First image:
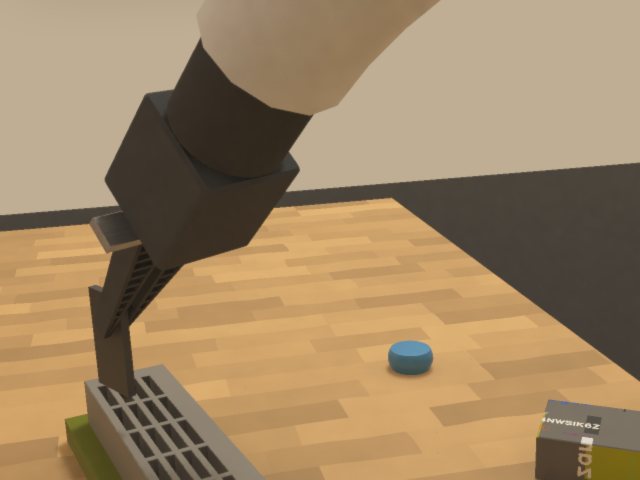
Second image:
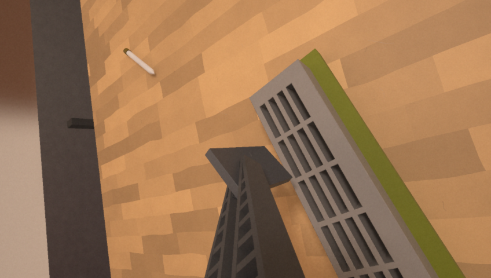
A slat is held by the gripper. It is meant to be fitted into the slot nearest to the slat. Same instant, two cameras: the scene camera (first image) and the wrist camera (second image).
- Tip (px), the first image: (117, 388)
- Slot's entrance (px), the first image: (123, 418)
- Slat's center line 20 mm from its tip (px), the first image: (113, 357)
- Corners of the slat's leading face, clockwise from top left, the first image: (98, 382), (106, 379), (136, 395), (128, 398)
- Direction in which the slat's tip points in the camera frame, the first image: [0.04, 0.96, 0.27]
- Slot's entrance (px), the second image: (289, 158)
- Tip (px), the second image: (276, 163)
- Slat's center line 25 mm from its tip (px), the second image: (258, 166)
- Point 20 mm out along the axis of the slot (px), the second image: (278, 160)
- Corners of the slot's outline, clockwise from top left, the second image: (277, 142), (282, 139), (301, 175), (295, 178)
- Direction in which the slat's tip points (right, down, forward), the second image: [0.57, 0.00, 0.82]
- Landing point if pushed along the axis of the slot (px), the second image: (287, 161)
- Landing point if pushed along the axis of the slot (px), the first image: (120, 420)

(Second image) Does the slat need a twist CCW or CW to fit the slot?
It needs a 17.5° twist CW.

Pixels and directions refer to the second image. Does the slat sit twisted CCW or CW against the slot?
It sits twisted 17.5° CCW.

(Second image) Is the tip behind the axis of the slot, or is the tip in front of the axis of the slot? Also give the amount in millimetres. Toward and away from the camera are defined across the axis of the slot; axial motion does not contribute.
2.1 mm behind

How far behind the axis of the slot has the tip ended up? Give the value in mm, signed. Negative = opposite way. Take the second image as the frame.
+2.1

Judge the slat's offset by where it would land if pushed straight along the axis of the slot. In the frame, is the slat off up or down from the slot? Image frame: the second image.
down

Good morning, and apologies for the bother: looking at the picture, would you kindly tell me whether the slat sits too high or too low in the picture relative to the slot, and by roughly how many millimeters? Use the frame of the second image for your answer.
Too low, by 2.0 mm
